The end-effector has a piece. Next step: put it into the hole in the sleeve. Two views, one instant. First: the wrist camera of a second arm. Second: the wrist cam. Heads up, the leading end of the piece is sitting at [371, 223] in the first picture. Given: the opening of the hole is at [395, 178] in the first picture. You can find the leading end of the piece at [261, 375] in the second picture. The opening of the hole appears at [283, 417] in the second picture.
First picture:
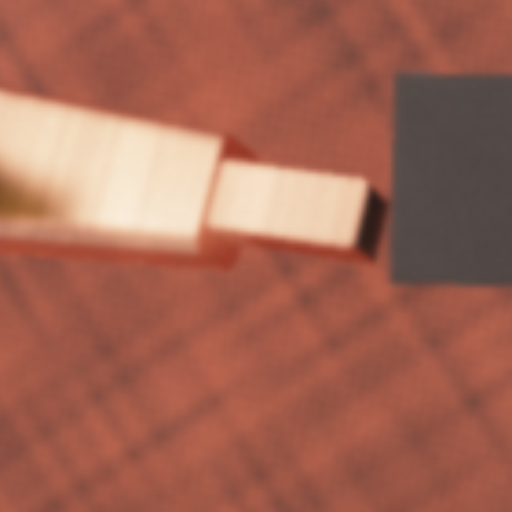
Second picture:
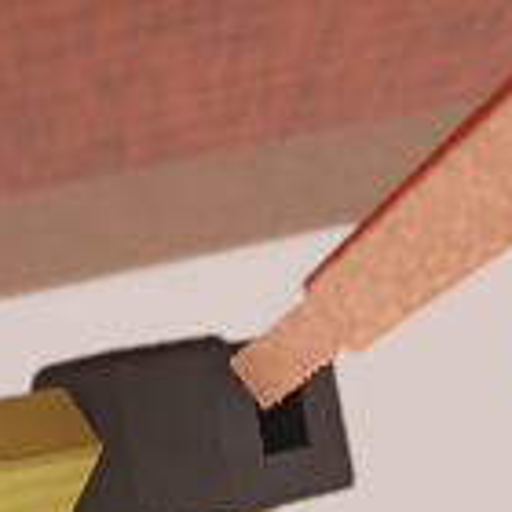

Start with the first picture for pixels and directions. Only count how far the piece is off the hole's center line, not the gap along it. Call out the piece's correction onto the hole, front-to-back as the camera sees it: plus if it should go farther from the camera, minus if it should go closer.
-3 mm
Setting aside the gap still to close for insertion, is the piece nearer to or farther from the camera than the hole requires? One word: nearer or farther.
farther
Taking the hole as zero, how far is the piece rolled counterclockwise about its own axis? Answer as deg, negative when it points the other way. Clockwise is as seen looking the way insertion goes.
17
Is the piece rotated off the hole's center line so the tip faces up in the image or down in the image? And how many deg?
6° down
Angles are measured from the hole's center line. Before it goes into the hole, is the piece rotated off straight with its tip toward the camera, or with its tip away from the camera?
It's rotated with its tip toward the camera.
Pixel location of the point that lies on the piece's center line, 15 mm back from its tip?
[177, 196]
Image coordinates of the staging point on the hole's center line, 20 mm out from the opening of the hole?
[90, 171]
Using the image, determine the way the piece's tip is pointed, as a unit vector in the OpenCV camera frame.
[0.89, 0.11, -0.44]
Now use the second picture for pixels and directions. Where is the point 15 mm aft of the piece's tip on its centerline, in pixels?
[387, 272]
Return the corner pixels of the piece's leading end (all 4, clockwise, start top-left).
[227, 361], [259, 341], [294, 389], [263, 411]
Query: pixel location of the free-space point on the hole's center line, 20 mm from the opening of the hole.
[471, 385]
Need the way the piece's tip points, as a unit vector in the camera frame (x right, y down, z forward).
[-0.60, 0.61, 0.52]
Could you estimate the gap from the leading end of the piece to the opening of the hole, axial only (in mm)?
2
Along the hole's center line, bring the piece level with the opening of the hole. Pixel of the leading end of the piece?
[247, 378]
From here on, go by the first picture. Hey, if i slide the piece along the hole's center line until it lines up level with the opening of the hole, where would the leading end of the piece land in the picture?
[397, 223]
